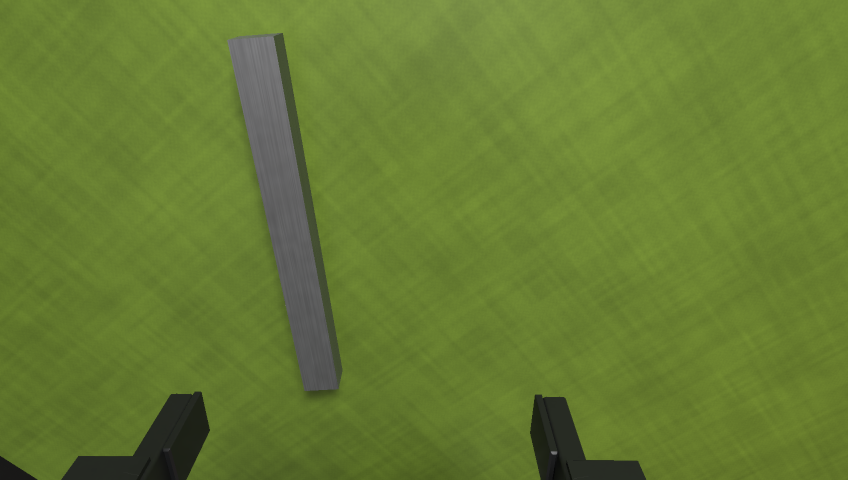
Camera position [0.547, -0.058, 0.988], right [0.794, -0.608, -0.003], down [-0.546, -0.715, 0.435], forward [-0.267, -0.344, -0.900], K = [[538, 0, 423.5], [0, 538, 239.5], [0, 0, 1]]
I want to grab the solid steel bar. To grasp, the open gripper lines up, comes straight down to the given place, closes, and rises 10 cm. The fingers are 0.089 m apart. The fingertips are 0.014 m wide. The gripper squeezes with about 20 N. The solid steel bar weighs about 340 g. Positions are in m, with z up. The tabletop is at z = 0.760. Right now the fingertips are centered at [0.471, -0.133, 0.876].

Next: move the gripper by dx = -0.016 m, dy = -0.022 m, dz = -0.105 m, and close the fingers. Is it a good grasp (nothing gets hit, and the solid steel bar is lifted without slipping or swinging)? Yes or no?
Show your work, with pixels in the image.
Open fingertips: [299, 293] and [488, 294]
Their height above the table: 0.011 m
Way in: a finger hits the solid steel bar at [298, 309].
Answer: No

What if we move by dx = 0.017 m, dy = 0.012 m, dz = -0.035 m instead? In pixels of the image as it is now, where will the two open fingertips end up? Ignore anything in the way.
[254, 282] and [536, 285]

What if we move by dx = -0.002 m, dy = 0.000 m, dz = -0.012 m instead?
[216, 384] and [518, 386]
